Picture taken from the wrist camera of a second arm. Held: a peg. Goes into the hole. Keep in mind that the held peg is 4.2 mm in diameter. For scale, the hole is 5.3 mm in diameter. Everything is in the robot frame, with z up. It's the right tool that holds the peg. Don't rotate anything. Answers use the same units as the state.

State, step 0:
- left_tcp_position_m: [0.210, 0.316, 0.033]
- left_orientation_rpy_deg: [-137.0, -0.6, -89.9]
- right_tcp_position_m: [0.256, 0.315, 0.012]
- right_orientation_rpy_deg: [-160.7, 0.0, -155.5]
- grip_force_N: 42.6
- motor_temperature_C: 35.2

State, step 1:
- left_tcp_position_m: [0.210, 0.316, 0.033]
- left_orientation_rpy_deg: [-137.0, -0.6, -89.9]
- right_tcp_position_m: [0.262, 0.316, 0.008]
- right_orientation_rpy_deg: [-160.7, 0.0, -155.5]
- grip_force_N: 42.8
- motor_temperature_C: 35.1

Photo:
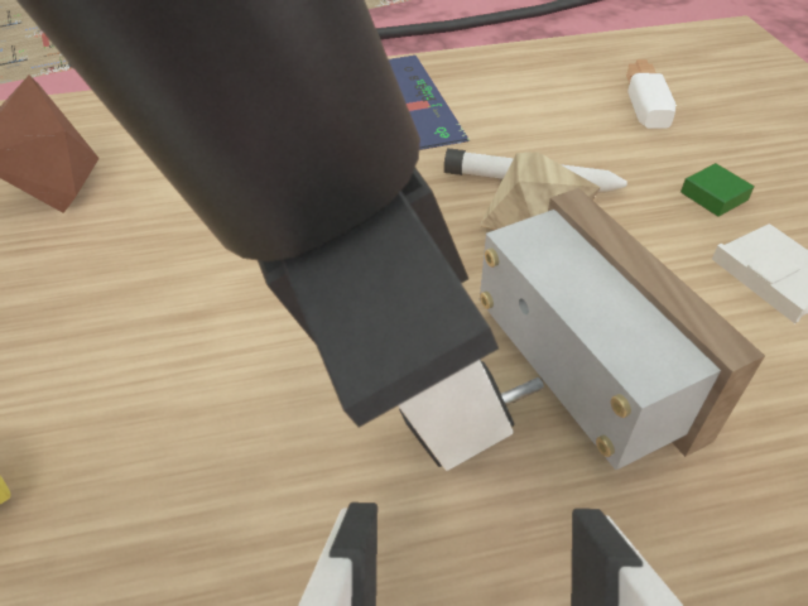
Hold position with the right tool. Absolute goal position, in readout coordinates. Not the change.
[0.262, 0.316, 0.008]
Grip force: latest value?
42.8 N
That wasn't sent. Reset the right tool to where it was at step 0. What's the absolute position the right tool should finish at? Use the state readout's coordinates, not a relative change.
[0.256, 0.315, 0.012]
